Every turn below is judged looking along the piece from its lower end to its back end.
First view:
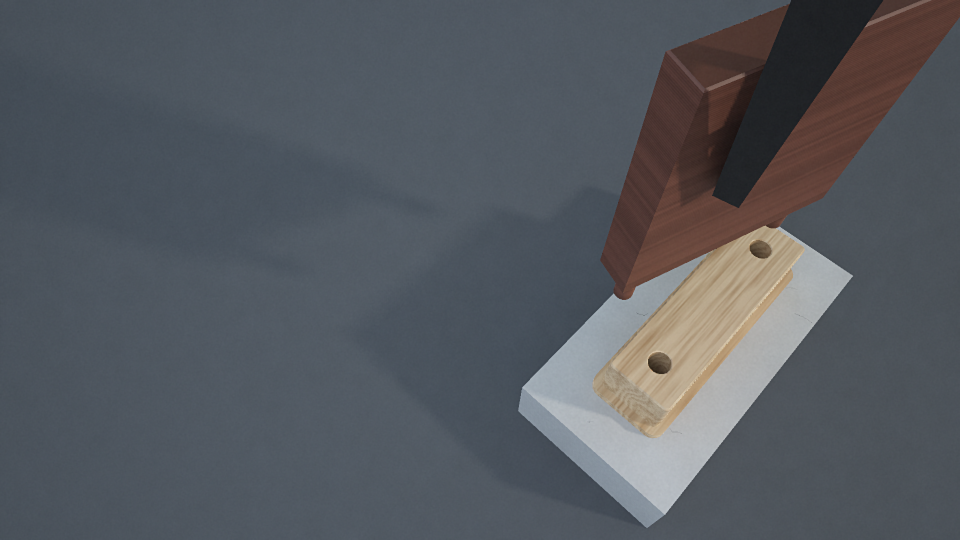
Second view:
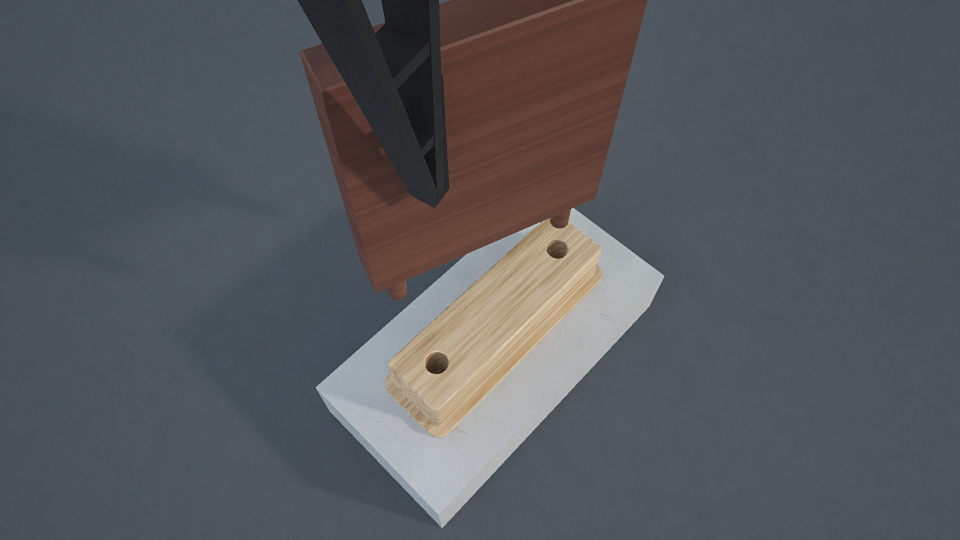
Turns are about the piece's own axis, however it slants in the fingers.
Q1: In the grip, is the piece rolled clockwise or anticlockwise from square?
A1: anticlockwise

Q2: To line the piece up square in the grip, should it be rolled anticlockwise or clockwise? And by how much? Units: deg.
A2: clockwise, 30°

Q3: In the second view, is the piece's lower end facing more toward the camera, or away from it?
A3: away
